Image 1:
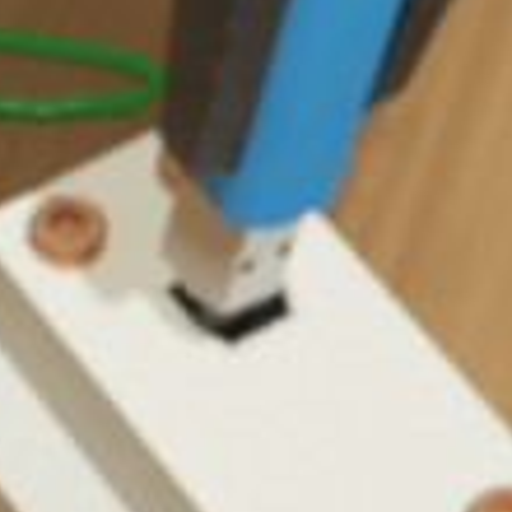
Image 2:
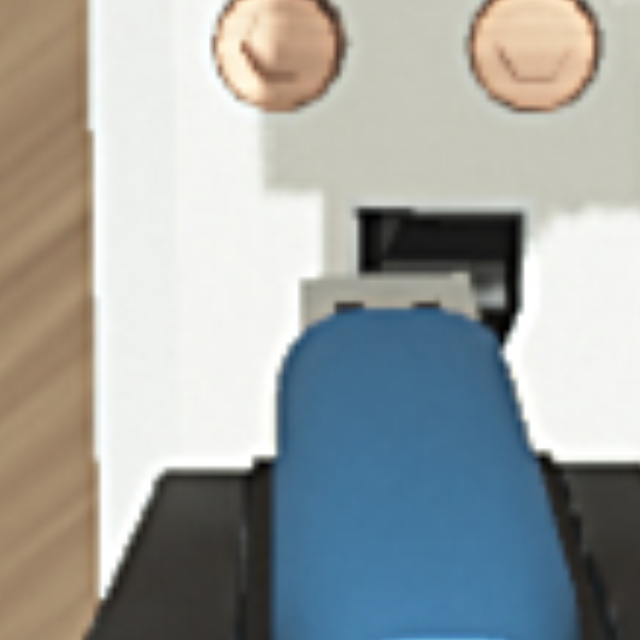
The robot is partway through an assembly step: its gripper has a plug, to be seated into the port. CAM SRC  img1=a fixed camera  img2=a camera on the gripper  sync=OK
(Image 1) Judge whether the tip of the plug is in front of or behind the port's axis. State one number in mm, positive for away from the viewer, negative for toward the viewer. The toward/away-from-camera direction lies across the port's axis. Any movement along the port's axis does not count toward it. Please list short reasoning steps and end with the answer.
Image 1: leading end at [225, 269], port at [234, 298]
Image 2: leading end at [384, 348], port at [441, 286]
Let g be the gap along the axis, d the offset away from image 1's camera, and s the offset to the right in image 1
s ≈ -0.8 mm
In image 1 it looks 2.2 mm out along the axis: 0.6 g + 0.8 d = 2.2
In image 2 it looks 3.7 mm out along the axis: 0.22 g - 0.93 d + 0.3 s = 3.7
Solving: g = 7.1 mm, d = -2.6 mm
Final answer: -2.6
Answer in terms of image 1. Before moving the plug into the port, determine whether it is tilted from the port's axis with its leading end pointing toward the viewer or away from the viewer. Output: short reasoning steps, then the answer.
Leading end at [225, 269]
20 mm back along its center line: [276, 102]
If it were straight, that would be at [236, 104]
The difference has a component of 6.3 px away from the viewer
At about 10.5 px/mm, that's 6.3 / 10.5 = 0.6 mm
Its back end leans asin(0.6 / 20) = 2° that way, so its leading end points toward the viewer
Final answer: toward
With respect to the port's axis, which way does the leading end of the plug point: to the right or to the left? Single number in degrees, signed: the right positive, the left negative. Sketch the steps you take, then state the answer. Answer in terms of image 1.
Leading end at [225, 269]
20 mm back along its center line: [276, 102]
If it were straight, that would be at [236, 104]
The difference has a component of 39.7 px to the right
At about 13.7 px/mm, that's 39.7 / 13.7 = 2.9 mm
Its back end leans asin(2.9 / 20) = 8° that way, so its leading end points to the left
Final answer: -8
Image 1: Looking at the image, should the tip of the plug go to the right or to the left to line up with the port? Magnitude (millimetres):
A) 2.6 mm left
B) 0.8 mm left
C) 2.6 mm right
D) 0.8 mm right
D
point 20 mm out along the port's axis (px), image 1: [245, 140]
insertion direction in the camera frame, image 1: [-0.01, 0.59, 0.81]
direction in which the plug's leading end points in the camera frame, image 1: [-0.16, 0.60, 0.79]
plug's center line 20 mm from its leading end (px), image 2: [402, 495]
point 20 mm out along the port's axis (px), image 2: [406, 384]
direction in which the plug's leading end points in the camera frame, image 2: [-0.04, -0.14, 0.99]
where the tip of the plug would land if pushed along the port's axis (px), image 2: [398, 315]
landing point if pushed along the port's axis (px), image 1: [221, 323]
